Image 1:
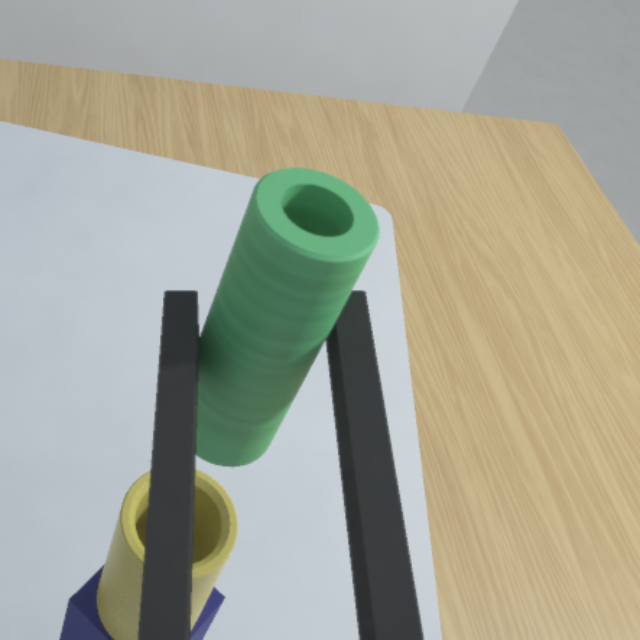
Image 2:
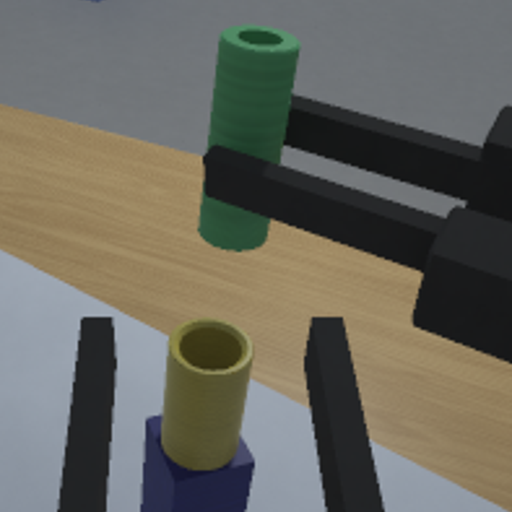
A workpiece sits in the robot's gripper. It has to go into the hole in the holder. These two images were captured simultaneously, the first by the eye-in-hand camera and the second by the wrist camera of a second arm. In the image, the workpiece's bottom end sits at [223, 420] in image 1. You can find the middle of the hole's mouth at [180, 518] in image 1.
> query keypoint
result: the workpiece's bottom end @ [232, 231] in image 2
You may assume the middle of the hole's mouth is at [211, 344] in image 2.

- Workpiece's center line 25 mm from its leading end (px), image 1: [261, 336]
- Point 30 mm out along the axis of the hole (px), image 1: [208, 445]
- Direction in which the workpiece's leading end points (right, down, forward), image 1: [-0.25, 0.71, 0.66]
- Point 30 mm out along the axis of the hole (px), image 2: [220, 265]
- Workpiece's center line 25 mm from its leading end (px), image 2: [244, 149]
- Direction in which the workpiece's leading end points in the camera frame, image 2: [-0.08, 0.82, 0.57]
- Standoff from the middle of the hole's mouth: 42.2 mm
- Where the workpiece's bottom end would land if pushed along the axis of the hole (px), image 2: [217, 347]
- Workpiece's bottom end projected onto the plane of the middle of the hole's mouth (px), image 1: [180, 527]
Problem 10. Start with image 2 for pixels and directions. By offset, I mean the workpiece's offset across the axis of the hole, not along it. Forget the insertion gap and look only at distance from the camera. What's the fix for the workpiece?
Move it away from the camera.
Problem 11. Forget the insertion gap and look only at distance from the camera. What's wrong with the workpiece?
Too close to the camera.
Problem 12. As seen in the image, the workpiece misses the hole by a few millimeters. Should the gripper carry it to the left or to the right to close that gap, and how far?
To the left, 2.1 mm
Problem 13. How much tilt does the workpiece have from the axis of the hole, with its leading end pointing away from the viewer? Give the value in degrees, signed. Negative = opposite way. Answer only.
-1.2
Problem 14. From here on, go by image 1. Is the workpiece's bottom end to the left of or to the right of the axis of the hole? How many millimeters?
0.9 mm right
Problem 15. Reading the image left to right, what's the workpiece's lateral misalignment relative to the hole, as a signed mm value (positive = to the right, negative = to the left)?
+0.9 mm
